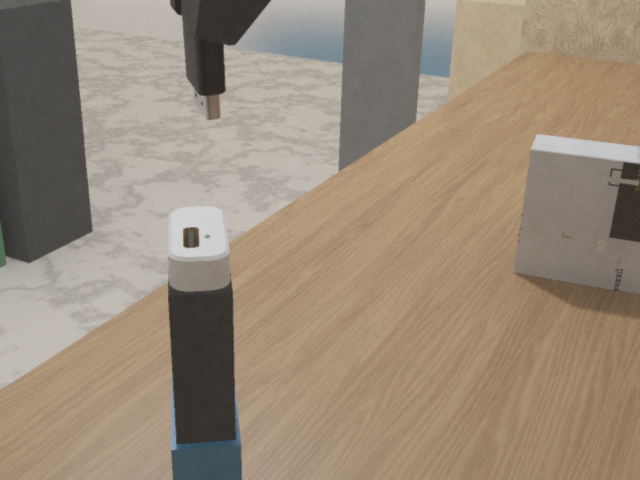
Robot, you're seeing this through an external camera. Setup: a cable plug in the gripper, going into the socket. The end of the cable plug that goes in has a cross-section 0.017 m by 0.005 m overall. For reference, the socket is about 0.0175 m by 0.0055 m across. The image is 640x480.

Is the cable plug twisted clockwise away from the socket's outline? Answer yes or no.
No
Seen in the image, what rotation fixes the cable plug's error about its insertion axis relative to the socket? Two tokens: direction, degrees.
clockwise 13
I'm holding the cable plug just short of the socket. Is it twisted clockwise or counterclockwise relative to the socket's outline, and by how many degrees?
Counterclockwise, 13 degrees.
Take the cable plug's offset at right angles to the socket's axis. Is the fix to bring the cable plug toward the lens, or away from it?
Toward the lens, 4.4 mm.
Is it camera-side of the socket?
No.
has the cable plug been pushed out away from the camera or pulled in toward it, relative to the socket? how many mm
pushed out away from the camera, 4.4 mm
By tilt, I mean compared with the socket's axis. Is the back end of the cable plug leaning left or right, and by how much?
Left, 2°
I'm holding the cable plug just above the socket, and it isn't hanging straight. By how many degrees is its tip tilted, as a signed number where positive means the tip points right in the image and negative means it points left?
2°
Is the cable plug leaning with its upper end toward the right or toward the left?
Its upper end is leaning toward the left.
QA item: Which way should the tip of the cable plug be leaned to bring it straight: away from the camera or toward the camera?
The tip should be leaned 7° toward the camera.
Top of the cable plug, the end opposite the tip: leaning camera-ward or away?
Camera-ward
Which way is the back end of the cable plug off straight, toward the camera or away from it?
Toward the camera, by 7°.
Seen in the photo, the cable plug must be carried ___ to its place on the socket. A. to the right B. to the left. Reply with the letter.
B
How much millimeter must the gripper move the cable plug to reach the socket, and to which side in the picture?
6.9 mm to the left
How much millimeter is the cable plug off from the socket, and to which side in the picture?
6.9 mm to the right
